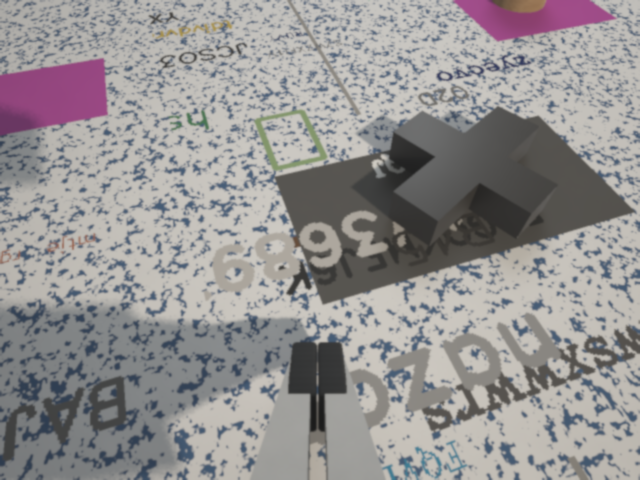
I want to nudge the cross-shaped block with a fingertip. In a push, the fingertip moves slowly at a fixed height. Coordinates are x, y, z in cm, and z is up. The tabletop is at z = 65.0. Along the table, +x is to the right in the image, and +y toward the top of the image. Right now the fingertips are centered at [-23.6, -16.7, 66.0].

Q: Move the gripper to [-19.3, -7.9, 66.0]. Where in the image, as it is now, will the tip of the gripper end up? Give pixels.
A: [418, 162]

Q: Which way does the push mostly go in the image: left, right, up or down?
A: up

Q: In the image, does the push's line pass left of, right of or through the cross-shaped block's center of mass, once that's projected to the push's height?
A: Left of it

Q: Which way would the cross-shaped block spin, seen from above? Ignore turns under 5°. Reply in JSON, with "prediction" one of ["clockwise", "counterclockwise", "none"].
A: {"prediction": "clockwise"}
